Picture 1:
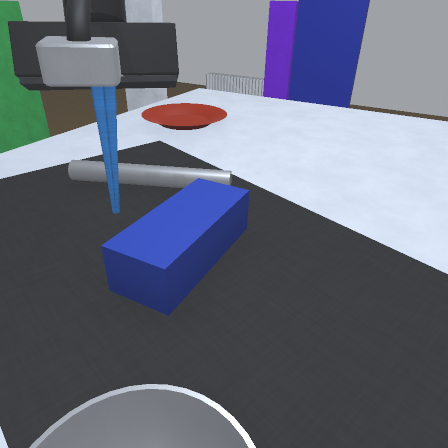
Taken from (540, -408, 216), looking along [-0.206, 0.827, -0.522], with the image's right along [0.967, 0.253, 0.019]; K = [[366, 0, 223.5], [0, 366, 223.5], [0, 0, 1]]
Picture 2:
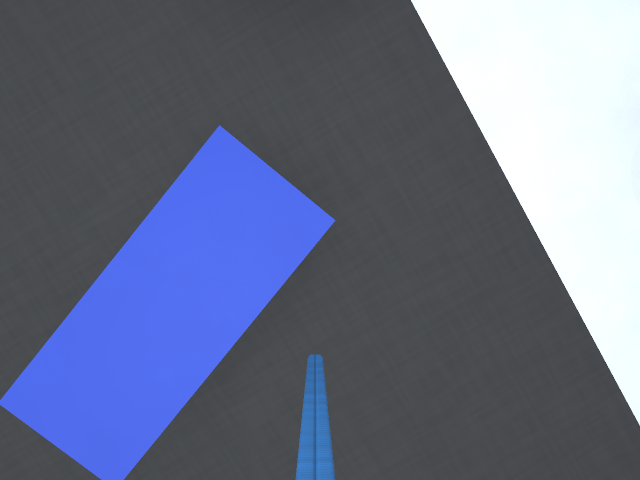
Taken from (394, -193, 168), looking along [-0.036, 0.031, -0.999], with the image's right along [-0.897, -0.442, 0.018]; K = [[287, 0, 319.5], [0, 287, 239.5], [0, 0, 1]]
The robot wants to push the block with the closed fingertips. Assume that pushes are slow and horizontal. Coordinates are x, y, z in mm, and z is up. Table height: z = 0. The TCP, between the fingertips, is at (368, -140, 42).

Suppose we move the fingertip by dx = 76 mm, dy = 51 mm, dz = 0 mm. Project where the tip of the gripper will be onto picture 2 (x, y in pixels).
(111, 386)

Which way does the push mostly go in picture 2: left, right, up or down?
left

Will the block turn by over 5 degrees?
Yes.

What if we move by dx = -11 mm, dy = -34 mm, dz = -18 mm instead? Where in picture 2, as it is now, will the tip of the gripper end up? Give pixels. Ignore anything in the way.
(364, 291)

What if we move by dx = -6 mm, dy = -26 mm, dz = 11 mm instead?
(356, 319)

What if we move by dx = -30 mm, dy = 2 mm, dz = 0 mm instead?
(372, 390)
